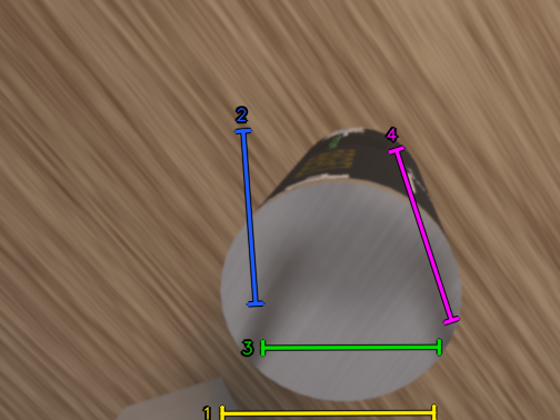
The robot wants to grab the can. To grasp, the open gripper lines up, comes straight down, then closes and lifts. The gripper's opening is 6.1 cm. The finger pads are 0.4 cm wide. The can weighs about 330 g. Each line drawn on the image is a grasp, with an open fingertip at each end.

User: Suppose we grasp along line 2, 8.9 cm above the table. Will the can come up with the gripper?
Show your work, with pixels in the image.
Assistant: Open fingertips: (255, 303) and (243, 131)
Way in: clear.
The fingers overlap it by 3.3 cm from their tips.
They meet a corner or a slope.
That's too steep for friction to hold.
Answer: No.
